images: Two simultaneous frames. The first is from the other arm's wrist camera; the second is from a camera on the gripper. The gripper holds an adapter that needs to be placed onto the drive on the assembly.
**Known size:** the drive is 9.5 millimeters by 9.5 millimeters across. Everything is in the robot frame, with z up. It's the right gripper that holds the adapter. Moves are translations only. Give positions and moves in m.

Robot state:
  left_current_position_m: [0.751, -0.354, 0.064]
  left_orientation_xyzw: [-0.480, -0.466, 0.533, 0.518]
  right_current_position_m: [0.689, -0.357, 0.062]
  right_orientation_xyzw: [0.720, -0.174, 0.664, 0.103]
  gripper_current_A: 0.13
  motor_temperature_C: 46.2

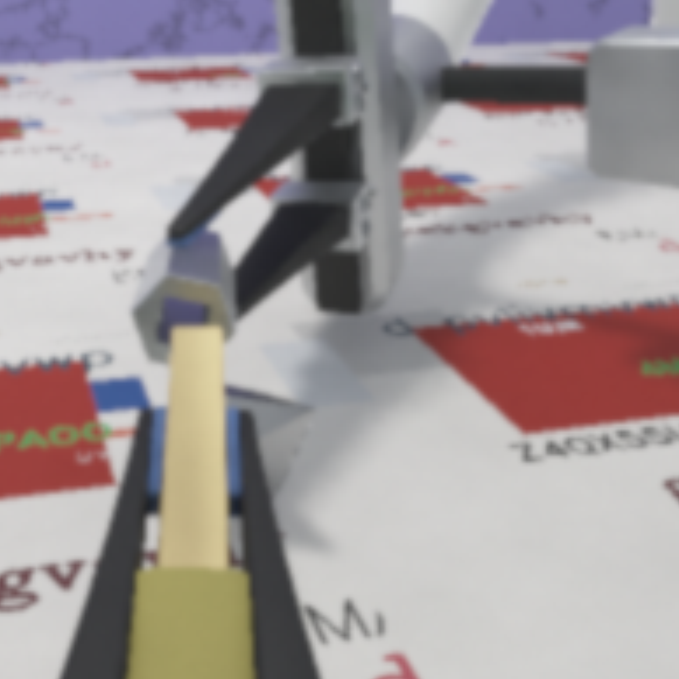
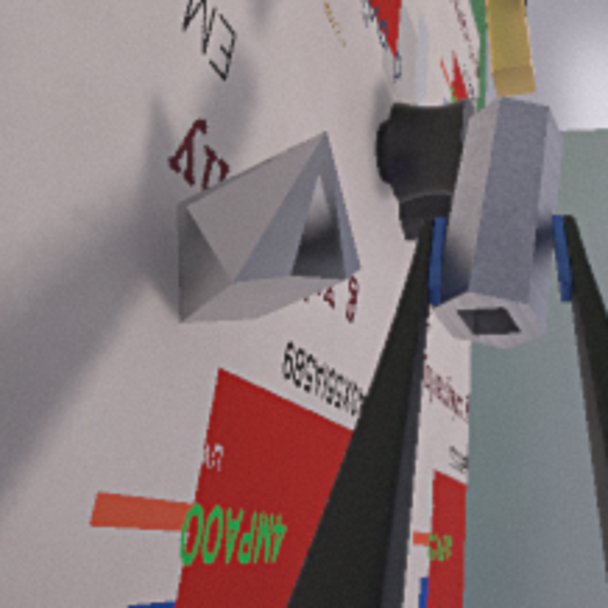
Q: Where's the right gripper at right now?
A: [0.689, -0.357, 0.062]
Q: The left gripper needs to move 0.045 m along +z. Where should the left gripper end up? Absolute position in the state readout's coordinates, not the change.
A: [0.751, -0.354, 0.109]
